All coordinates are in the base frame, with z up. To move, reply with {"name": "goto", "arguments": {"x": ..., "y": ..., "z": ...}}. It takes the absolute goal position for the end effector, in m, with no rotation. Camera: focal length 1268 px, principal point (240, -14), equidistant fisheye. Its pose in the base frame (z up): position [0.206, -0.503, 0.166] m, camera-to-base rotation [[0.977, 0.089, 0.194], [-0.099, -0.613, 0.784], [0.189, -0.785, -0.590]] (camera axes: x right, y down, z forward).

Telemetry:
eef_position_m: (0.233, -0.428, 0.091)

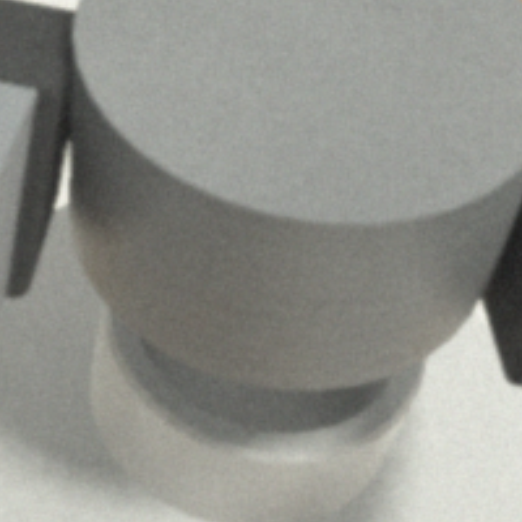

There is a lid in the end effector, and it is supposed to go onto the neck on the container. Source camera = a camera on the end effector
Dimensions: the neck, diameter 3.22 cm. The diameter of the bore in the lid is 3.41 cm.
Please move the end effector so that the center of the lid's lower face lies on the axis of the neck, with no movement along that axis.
{"name": "goto", "arguments": {"x": 0.235, "y": -0.427, "z": 0.091}}

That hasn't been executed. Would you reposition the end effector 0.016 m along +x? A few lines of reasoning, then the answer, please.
Now at (0.233, -0.428, 0.091)
Move by (0.016, 0.000, 0.000)
x: 0.233 + 0.016 = 0.249
y: -0.428 + 0.000 = -0.428
z: 0.091 + 0.000 = 0.091
Answer: {"name": "goto", "arguments": {"x": 0.249, "y": -0.428, "z": 0.091}}
